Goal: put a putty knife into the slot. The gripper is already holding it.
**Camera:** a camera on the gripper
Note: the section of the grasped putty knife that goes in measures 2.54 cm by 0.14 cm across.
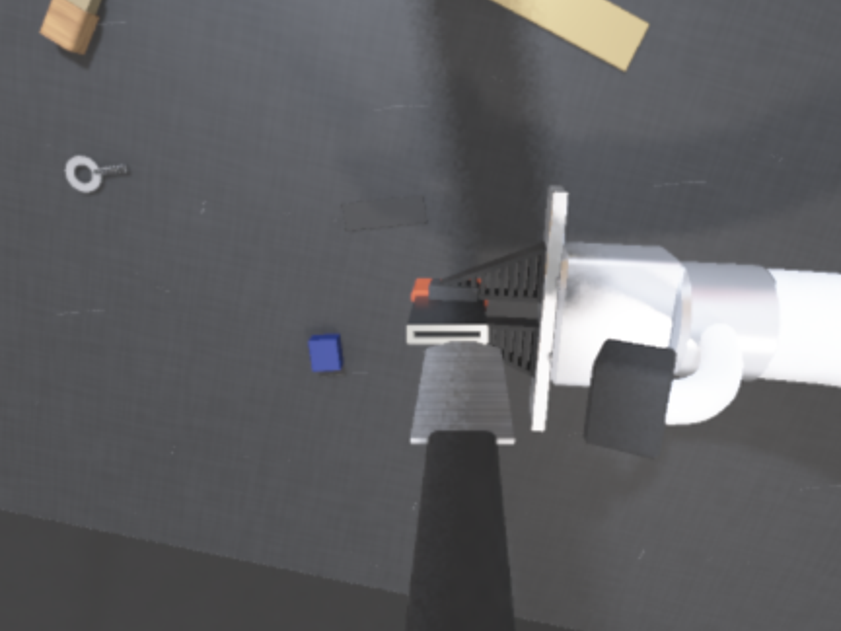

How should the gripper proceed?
Shift the putty knife 6.3 mm left and 6.2 mm away from the camera. Then guide it straight in.
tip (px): (463, 342)
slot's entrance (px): (447, 334)
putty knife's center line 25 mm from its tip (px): (463, 371)
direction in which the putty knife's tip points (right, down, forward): [0.01, -0.33, 0.94]
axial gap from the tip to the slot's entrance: 23.1 mm
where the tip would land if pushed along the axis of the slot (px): (463, 320)
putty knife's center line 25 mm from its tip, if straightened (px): (463, 371)
